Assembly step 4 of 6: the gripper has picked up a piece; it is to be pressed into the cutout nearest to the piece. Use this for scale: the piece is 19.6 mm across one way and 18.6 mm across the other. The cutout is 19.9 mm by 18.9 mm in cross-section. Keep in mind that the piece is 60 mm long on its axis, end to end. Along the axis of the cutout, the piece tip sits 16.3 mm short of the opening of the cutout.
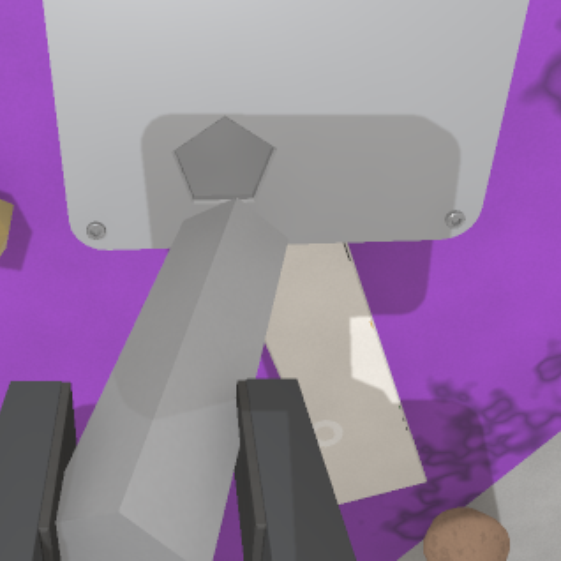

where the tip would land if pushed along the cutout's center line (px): (226, 196)
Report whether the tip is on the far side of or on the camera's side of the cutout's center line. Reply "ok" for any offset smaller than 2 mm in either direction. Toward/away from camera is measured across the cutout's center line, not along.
far side
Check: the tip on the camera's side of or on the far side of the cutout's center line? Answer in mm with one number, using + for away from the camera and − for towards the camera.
+7.3
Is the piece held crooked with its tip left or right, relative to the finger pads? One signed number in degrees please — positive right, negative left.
+17.4
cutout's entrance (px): (224, 165)
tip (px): (234, 243)
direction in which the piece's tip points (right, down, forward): [0.28, -0.49, 0.83]
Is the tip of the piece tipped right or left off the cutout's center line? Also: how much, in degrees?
right, 17.5 degrees
